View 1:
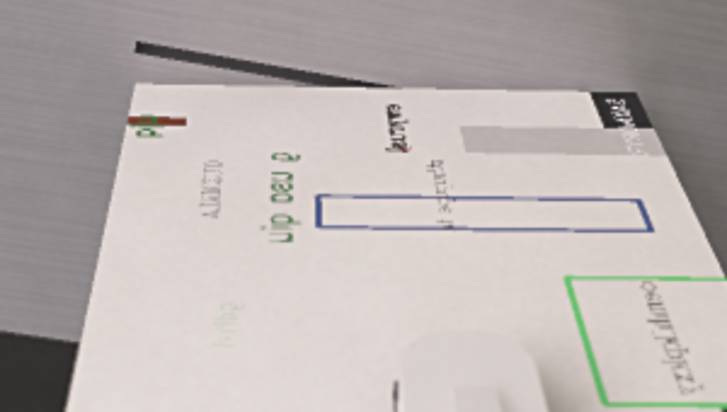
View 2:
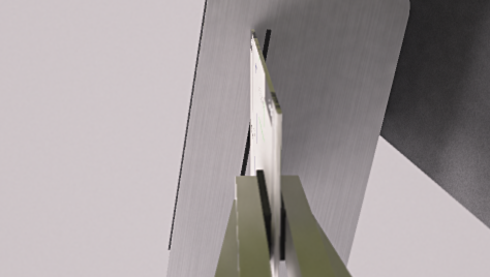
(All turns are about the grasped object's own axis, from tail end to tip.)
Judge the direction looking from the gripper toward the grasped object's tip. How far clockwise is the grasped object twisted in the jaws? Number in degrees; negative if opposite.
0
